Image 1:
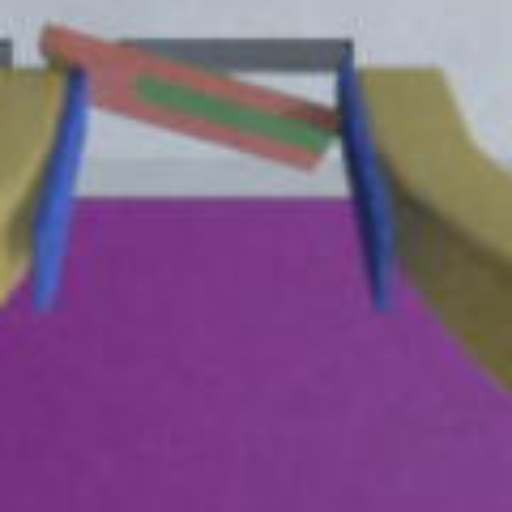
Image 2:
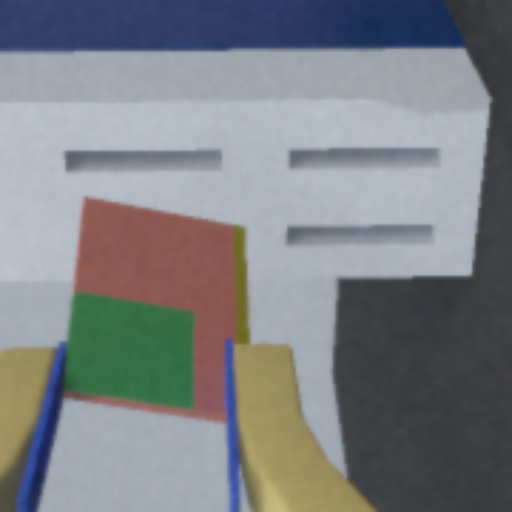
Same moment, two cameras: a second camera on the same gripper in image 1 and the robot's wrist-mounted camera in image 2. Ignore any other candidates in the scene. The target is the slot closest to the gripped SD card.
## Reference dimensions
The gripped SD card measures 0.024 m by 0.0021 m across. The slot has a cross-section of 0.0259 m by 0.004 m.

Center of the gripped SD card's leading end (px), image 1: (193, 126)
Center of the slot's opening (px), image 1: (234, 56)
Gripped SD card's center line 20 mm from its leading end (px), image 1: (191, 99)
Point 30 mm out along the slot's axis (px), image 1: (239, 92)
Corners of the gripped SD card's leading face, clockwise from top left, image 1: (76, 80), (318, 152), (312, 173), (69, 101)
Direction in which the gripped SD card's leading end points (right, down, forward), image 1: [0.00, 0.26, 0.97]
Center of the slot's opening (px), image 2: (143, 161)
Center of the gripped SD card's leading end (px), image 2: (164, 215)
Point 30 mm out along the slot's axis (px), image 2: (133, 266)
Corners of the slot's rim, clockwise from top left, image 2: (64, 151), (221, 149), (221, 170), (65, 172)
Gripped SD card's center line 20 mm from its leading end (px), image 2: (160, 328)
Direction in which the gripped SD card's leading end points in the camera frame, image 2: [-0.02, -0.64, 0.77]
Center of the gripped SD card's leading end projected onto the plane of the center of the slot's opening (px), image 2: (168, 138)
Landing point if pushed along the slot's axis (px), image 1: (195, 94)

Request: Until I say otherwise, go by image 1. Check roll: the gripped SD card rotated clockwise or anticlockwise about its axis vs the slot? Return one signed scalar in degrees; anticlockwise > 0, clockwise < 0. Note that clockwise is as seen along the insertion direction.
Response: -16.5

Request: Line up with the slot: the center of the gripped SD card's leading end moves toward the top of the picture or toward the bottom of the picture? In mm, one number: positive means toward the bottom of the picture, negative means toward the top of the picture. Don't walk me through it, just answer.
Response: -4

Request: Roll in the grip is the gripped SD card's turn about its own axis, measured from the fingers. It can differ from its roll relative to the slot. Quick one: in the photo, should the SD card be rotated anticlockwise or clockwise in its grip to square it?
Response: It should be rotated anticlockwise in its grip.

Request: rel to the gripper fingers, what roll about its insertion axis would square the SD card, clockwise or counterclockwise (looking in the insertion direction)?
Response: counterclockwise

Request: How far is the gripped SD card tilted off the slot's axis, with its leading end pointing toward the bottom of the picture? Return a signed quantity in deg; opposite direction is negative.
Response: 15.2

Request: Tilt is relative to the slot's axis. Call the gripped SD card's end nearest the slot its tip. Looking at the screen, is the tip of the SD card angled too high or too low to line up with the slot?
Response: Too low

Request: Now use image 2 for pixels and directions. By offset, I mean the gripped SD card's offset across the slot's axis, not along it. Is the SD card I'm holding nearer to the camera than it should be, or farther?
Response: It's nearer than it should be.

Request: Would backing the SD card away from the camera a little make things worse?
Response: No
